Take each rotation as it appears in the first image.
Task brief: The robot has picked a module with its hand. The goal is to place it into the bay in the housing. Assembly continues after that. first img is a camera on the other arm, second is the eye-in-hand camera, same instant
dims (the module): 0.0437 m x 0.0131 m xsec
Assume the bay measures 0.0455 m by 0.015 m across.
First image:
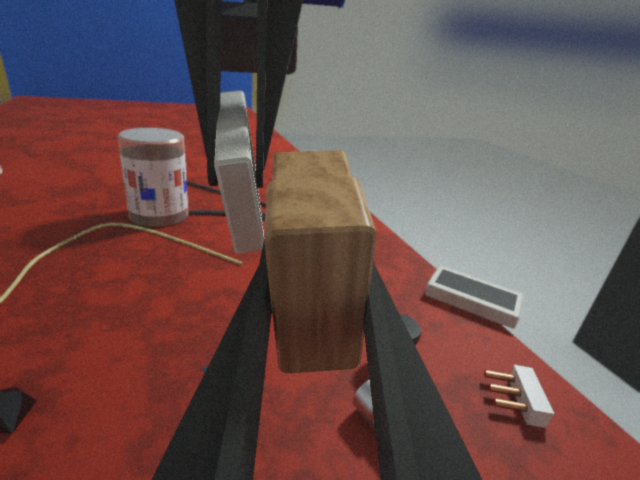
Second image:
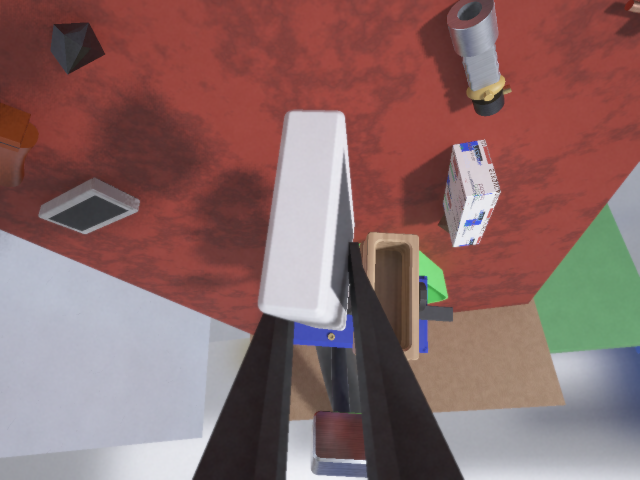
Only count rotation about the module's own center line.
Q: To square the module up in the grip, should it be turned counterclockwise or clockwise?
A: Clockwise
